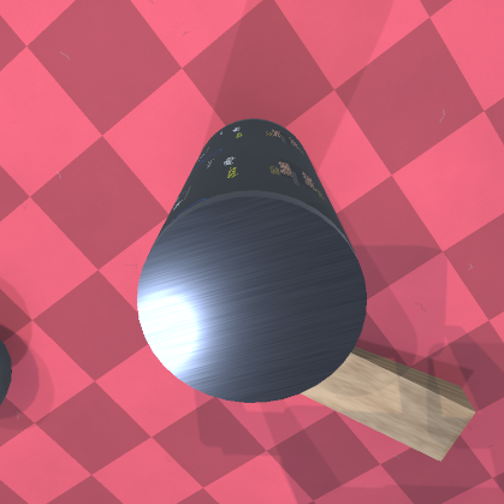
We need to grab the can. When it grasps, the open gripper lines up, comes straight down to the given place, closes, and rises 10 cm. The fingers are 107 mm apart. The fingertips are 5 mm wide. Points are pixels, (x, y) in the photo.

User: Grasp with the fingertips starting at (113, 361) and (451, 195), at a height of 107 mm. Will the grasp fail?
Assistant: No
